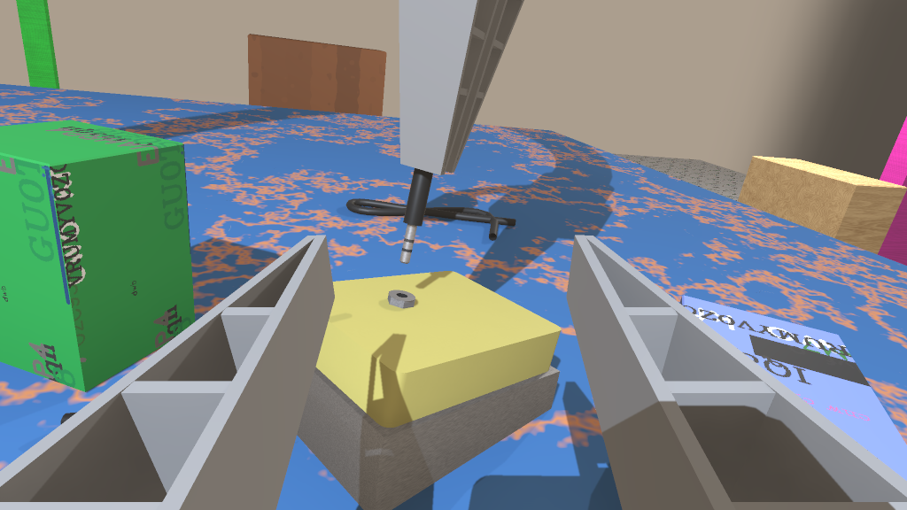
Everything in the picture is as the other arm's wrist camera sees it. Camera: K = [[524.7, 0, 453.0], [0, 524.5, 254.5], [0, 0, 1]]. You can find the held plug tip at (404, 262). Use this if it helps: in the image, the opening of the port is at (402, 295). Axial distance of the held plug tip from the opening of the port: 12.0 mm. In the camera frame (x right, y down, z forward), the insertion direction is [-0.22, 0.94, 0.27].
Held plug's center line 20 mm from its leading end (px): (416, 207)
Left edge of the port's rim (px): (396, 294)
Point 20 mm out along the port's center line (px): (413, 242)
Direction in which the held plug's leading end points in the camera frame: [-0.22, 0.97, 0.14]
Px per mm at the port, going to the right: 2.8
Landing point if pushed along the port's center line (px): (397, 294)
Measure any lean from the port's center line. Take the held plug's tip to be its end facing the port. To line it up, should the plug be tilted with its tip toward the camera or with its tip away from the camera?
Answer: Tilt it 7° with its tip away from the camera.
